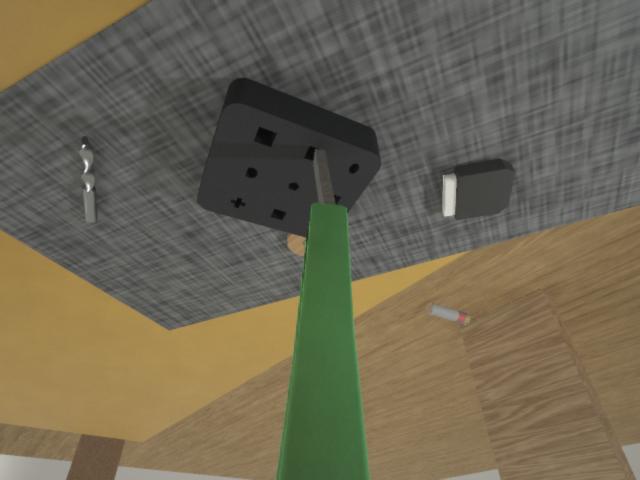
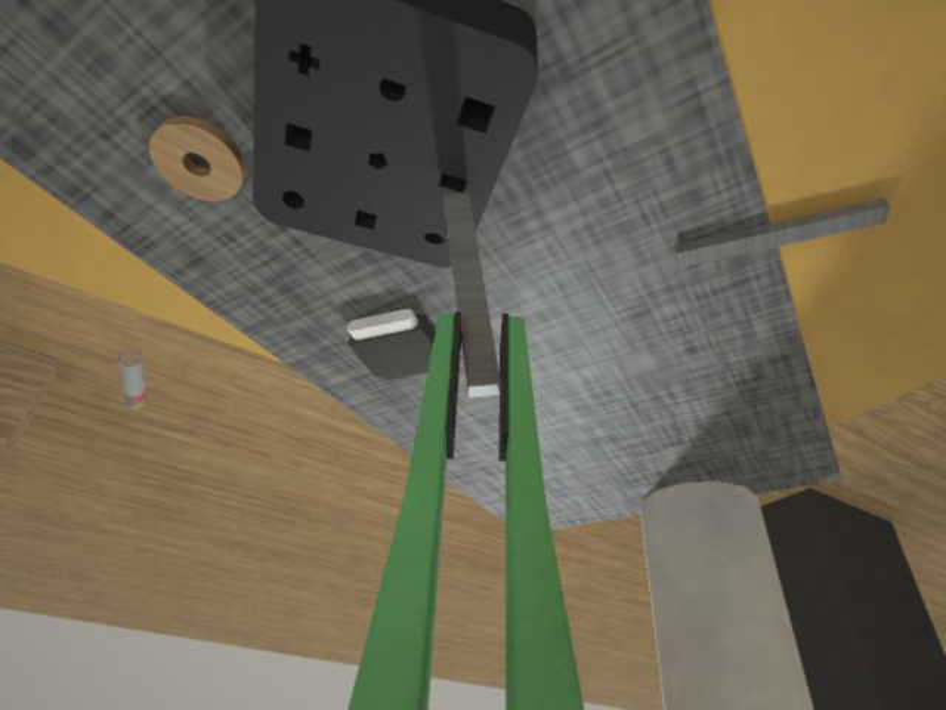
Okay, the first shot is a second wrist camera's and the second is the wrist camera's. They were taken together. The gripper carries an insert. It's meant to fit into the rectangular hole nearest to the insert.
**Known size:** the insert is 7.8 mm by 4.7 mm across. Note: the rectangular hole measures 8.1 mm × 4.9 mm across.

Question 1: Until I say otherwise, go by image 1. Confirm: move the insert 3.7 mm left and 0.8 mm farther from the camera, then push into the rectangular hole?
No. Swing the insert's back end 4° left and 9° farther from the camera, pivoting on its tip. Turn it 17° clockwise, as seen from its back end. Then make that move, and push it straight in.
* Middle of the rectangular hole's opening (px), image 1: (311, 153)
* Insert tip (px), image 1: (319, 156)
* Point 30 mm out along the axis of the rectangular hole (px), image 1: (311, 196)
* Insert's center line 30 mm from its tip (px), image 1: (324, 191)
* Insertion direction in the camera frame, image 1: [-0.02, -0.77, 0.64]
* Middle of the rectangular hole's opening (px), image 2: (452, 183)
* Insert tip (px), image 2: (456, 200)
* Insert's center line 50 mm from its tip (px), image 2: (475, 325)
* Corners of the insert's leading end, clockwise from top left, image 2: (443, 194), (468, 193), (468, 205), (444, 206)
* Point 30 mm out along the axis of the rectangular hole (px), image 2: (444, 248)
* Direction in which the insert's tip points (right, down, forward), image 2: [-0.11, -0.81, 0.57]
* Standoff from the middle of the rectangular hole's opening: 3.6 mm
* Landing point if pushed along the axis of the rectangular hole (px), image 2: (457, 193)
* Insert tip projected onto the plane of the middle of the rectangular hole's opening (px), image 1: (318, 152)
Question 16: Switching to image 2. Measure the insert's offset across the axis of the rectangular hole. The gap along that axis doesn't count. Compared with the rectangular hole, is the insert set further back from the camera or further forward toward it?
Further back
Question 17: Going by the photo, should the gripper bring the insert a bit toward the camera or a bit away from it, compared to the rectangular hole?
A bit toward the camera, 3.4 mm.
